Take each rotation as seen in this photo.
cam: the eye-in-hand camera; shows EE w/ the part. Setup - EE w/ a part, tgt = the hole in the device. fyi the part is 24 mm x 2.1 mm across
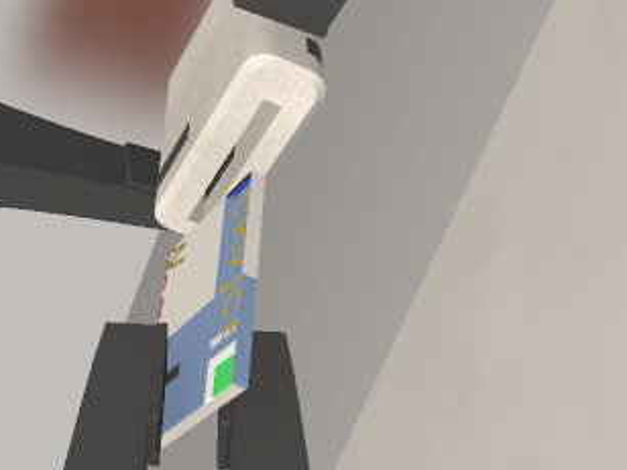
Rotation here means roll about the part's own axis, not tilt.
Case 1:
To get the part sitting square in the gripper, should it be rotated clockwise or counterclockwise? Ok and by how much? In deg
counterclockwise, 27.5°

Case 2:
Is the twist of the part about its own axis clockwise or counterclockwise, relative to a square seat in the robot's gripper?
clockwise
